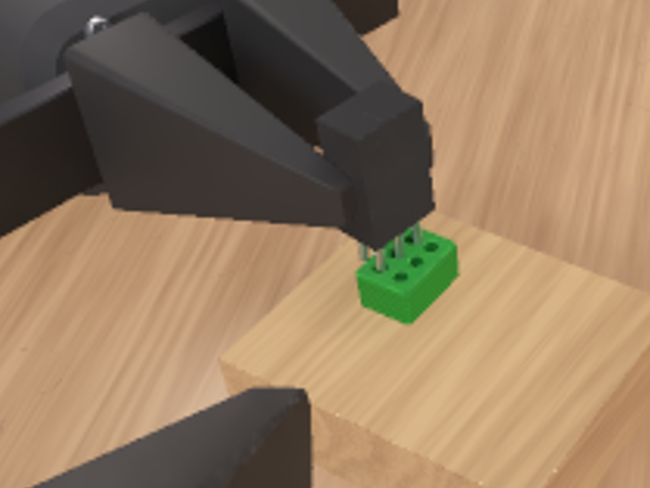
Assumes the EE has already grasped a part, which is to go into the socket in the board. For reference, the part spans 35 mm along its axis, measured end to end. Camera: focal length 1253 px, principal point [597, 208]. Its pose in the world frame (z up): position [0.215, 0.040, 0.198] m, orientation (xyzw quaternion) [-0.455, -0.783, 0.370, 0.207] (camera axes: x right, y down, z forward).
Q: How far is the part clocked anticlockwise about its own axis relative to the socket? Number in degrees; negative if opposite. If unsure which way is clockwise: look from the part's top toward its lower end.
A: -9

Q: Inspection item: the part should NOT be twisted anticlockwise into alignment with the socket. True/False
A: False

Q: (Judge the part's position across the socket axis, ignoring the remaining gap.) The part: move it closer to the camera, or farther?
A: Closer

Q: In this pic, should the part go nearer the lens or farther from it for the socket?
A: Nearer

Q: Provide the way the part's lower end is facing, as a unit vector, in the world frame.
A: [0.00, 0.00, -1.00]

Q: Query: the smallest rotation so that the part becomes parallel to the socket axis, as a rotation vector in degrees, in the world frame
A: [0, 0, 0]

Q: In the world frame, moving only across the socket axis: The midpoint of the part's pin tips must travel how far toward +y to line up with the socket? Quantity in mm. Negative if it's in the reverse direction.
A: +3.6

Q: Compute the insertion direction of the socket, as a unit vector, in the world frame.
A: [0.00, 0.00, -1.00]

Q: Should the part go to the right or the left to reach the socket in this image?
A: The right

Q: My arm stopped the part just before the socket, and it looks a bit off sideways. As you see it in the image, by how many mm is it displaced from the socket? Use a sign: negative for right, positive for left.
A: +2.7 mm

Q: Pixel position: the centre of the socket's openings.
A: [406, 256]

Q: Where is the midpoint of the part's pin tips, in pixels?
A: [391, 250]

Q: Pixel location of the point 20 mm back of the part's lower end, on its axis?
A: [379, 172]

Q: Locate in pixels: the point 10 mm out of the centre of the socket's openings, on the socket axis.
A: [400, 218]

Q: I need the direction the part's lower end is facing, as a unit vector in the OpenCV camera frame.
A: [0.01, 0.77, 0.64]

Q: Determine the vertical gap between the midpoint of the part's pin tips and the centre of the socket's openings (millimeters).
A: 0.1 mm

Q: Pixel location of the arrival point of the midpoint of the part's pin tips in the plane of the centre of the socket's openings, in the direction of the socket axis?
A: [391, 250]

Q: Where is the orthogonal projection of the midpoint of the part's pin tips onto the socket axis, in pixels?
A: [406, 255]
